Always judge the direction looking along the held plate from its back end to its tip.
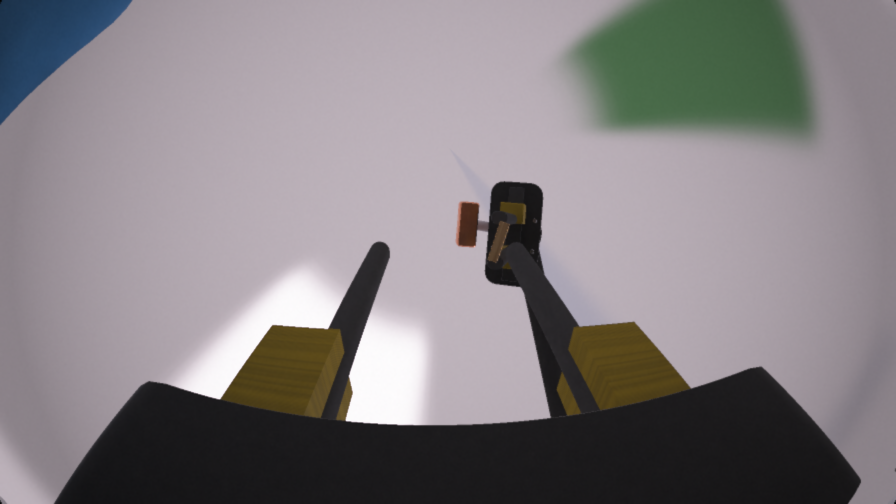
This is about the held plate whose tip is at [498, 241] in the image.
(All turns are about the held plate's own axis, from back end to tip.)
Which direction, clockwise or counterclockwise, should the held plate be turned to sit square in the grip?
Clockwise
